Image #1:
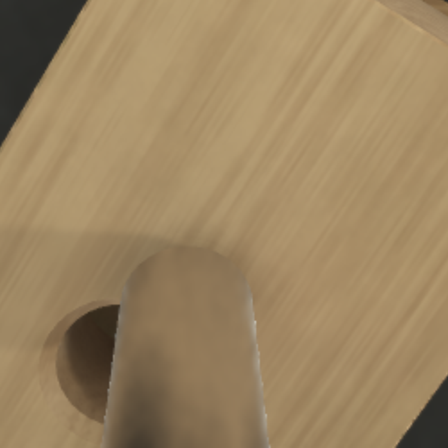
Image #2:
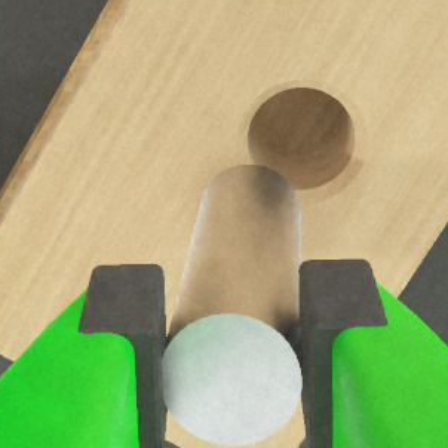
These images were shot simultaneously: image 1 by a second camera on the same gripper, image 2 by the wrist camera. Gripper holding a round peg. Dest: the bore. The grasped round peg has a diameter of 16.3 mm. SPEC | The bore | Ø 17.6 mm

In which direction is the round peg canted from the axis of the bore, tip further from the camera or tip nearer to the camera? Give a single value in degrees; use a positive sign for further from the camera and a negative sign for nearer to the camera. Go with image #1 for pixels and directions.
-1
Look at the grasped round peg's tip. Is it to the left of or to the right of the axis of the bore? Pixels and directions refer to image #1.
Right
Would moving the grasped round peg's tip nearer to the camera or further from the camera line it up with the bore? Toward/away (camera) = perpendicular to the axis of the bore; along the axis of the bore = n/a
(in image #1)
Further
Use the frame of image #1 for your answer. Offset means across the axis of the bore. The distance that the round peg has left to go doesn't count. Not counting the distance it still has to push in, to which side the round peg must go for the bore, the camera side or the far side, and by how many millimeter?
To the far side, 12.3 mm.
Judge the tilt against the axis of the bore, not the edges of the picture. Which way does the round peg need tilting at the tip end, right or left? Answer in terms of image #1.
Right
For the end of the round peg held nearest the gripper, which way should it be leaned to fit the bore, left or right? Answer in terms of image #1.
left
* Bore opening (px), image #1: (121, 374)
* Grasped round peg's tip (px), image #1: (186, 306)
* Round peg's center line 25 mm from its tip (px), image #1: (185, 434)
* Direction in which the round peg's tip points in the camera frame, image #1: [-0.06, -0.24, 0.97]
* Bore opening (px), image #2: (302, 142)
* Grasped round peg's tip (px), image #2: (250, 212)
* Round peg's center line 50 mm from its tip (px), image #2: (231, 367)
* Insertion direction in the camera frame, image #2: [0.00, -0.21, 0.98]
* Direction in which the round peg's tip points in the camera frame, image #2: [0.07, -0.18, 0.98]
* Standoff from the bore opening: 2.5 mm
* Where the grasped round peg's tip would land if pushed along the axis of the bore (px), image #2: (249, 206)
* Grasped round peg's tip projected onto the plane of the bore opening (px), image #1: (188, 297)
